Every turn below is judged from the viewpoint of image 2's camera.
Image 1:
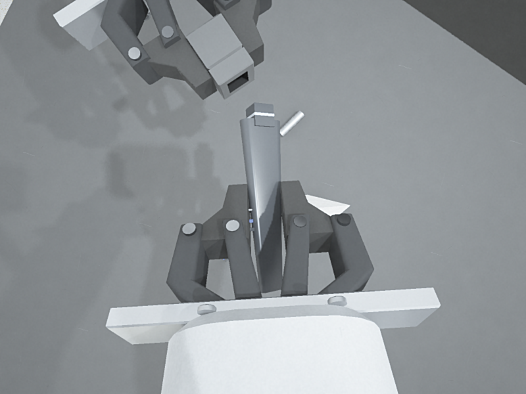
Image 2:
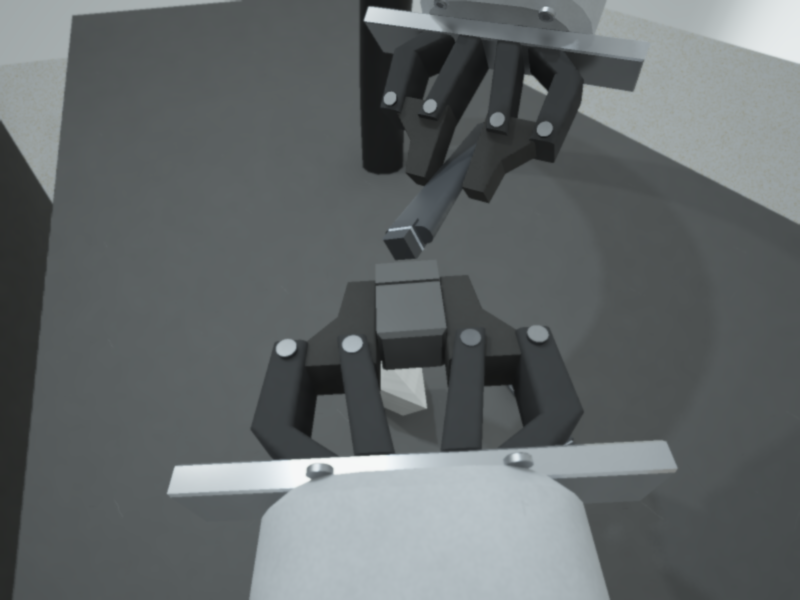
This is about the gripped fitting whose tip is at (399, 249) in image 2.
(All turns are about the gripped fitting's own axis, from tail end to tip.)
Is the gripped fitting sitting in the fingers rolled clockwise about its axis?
No
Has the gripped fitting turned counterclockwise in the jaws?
Yes
